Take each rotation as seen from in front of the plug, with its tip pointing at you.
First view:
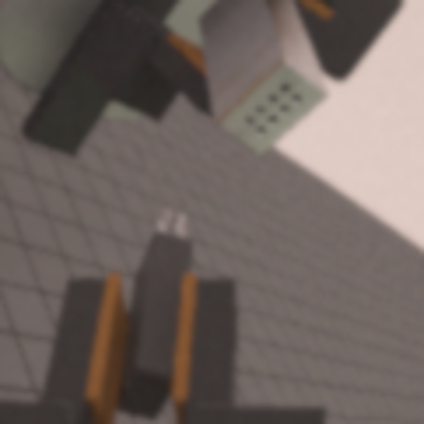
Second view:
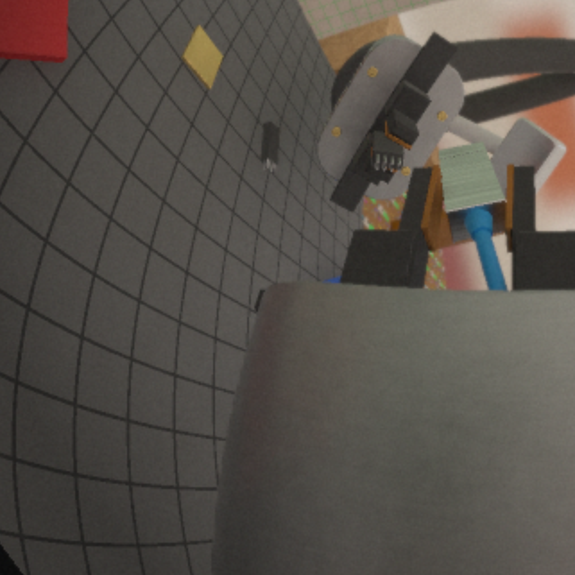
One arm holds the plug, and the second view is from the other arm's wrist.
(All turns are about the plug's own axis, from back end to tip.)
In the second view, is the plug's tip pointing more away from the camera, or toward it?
toward

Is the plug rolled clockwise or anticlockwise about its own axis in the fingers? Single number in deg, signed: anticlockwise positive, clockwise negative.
+23
